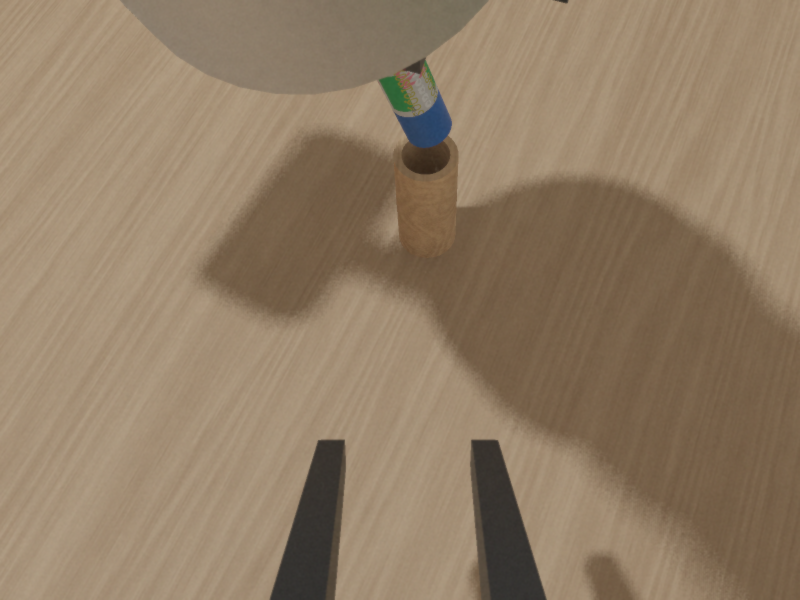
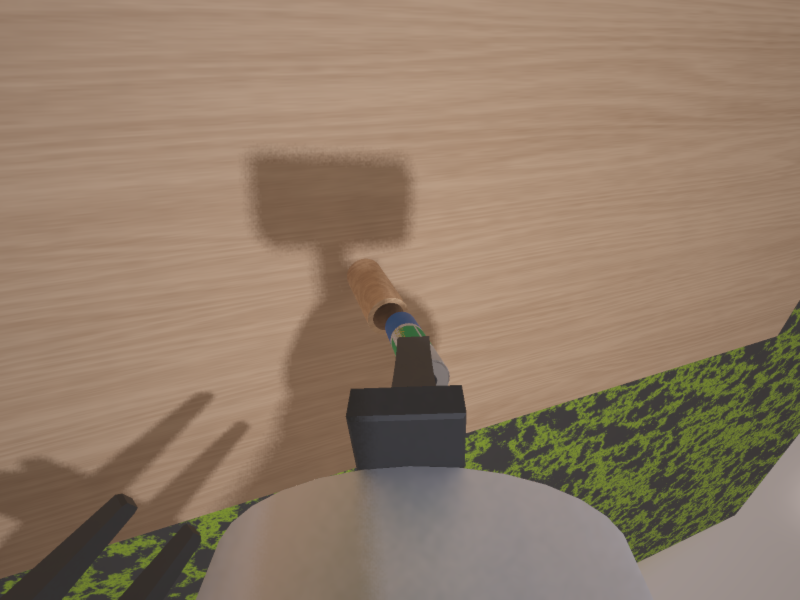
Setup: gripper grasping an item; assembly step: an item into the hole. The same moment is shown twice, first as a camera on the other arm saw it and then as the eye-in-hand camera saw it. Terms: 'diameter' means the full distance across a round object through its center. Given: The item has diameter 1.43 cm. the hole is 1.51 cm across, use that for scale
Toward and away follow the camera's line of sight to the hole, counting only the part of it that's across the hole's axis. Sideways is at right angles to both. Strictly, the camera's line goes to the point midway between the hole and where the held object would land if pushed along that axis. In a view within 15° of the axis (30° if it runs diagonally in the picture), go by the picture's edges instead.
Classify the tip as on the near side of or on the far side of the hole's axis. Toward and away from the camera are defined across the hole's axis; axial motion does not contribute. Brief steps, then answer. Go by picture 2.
Picture 2: tip at (400, 326), hole at (388, 316)
Picture 1: tip at (429, 128), hole at (425, 154)
Let g be the gap along the axis, d the offset away from picture 2's camera, and s the offset to the right in picture 2
s ≈ 2.5 mm
In picture 2 it looks 6.6 mm out along the axis: 0.6 g + 0.8 d - 0.01 s = 6.6
In picture 1 it looks 1.2 mm across the axis (right is positive): 1.0 d = 1.2
Solving: g = 9.4 mm, d = 1.2 mm
So: far side
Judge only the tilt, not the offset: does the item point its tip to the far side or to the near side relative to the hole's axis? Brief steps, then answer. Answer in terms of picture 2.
If it were straight, the item would be seen about 39° from end-on
It's seen about 23° from end-on
Its back end leans 39 - 23 = 16° to the near side, so its tip points to the far side
So: far side
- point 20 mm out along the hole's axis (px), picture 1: (425, 111)
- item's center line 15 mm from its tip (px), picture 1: (414, 97)
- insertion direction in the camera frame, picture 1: [0.03, 0.46, 0.89]
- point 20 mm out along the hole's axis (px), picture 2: (402, 341)
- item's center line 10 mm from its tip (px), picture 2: (405, 334)
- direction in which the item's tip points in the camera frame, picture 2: [-0.18, -0.28, 0.94]
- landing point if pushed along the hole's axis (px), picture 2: (394, 315)
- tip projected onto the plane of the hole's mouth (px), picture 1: (429, 148)
